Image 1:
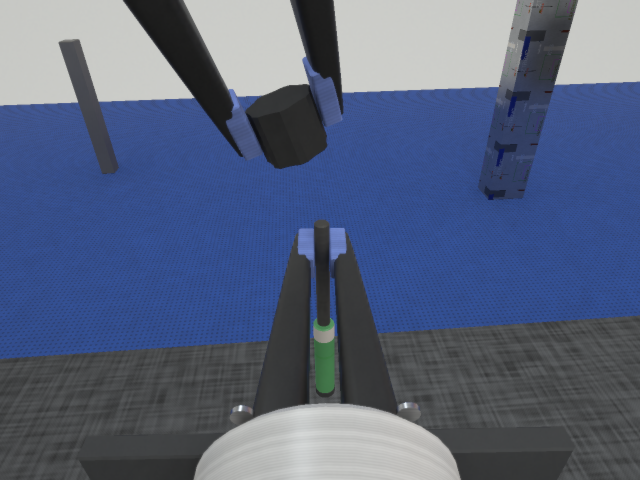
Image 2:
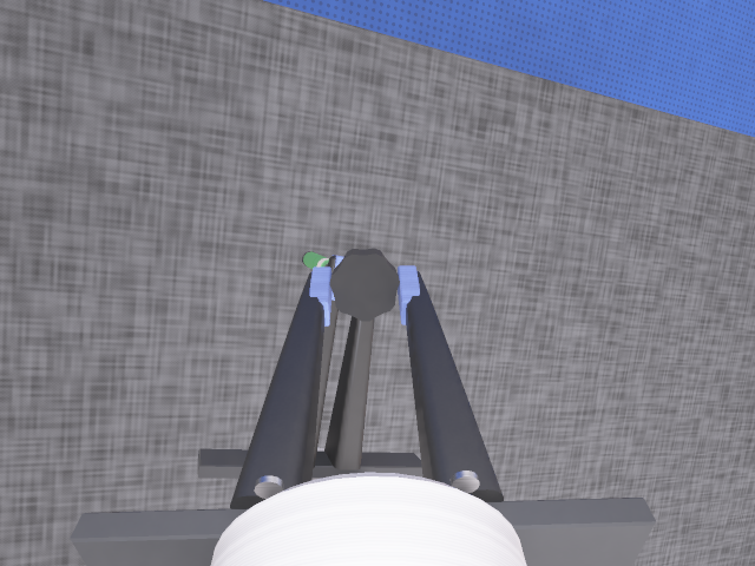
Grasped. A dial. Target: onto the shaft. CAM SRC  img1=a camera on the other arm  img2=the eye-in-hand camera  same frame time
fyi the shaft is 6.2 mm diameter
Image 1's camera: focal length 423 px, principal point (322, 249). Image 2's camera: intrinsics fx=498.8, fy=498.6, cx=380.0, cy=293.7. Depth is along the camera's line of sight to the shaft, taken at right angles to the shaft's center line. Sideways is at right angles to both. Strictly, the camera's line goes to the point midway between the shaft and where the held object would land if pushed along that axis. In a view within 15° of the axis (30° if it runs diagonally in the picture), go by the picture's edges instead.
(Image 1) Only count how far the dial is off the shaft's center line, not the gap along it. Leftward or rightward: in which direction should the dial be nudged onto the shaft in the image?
Rightward
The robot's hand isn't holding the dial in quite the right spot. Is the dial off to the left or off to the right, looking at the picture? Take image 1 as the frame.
It's off to the left.
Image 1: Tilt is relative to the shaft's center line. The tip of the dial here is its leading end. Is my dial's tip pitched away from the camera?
Yes.
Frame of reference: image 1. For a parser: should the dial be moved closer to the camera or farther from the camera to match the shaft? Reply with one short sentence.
It should be moved closer to the camera.
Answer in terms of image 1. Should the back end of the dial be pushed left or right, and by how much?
Right, 18°
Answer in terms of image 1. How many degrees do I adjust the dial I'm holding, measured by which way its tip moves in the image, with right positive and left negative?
-18°
